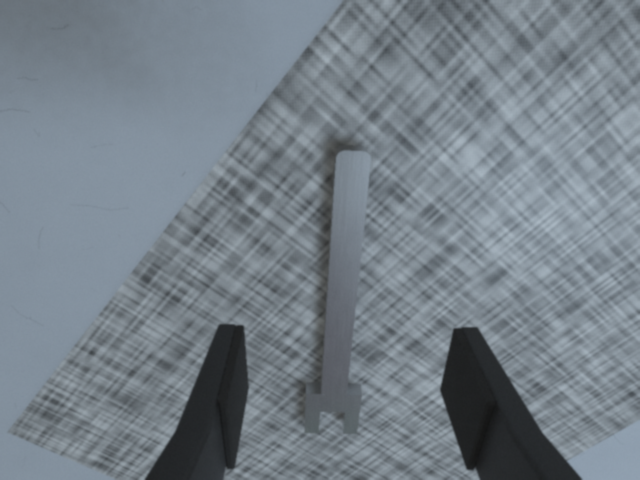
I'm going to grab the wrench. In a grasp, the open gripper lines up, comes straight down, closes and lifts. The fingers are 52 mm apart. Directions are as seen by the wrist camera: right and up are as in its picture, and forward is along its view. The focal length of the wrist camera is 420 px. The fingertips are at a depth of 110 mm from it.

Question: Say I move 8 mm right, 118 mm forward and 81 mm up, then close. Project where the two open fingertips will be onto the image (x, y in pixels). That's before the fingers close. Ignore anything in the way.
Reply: [299, 146] and [395, 148]

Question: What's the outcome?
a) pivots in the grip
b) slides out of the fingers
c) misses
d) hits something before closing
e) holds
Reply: a
